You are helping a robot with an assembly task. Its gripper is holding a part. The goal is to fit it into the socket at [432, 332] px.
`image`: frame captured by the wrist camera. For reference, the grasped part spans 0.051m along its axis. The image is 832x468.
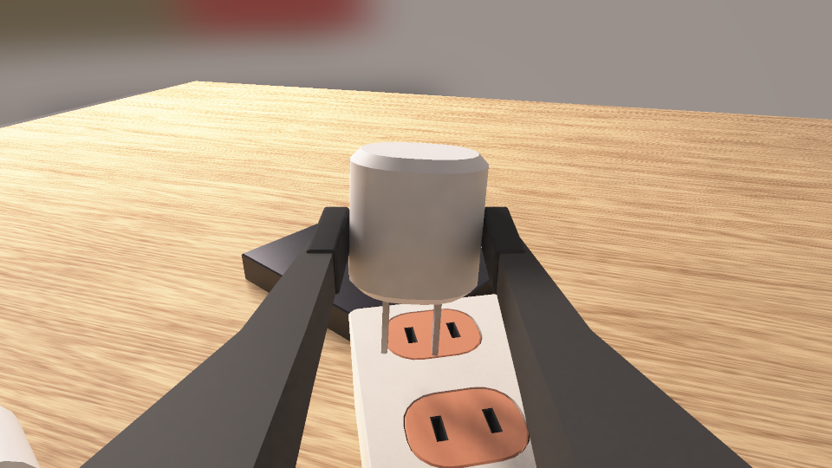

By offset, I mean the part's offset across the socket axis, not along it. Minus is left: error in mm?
-6.1 mm

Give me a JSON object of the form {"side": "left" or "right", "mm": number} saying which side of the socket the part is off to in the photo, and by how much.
{"side": "left", "mm": 6.1}

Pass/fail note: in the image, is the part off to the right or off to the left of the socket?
Off to the left

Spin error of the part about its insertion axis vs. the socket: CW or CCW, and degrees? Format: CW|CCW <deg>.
CW 11

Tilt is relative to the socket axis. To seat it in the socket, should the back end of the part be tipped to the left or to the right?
left

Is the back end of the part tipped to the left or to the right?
right

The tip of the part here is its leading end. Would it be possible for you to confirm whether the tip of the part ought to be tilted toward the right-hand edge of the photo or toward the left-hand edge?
It ought to be tilted toward the right-hand edge.

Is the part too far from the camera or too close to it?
Too close to the camera, by 17.7 mm.

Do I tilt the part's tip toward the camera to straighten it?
No.

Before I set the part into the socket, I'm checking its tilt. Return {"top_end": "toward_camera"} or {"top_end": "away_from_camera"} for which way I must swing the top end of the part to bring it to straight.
{"top_end": "toward_camera"}

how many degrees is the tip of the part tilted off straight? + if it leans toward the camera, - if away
+7°
